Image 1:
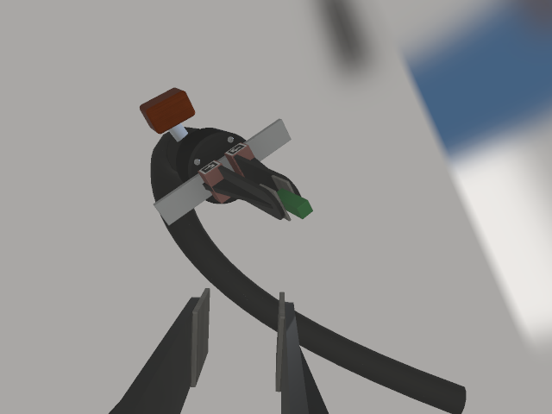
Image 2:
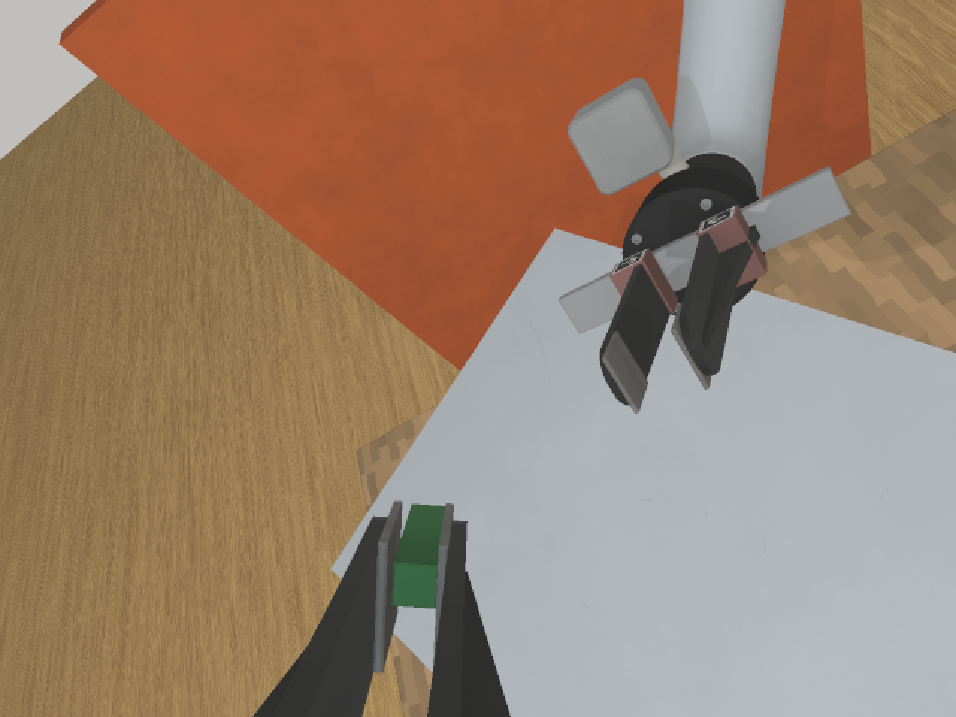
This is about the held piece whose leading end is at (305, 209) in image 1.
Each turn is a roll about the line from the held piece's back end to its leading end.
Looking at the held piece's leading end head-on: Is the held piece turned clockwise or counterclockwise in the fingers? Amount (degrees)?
1° counterclockwise

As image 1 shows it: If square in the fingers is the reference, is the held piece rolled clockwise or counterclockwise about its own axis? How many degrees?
1° counterclockwise
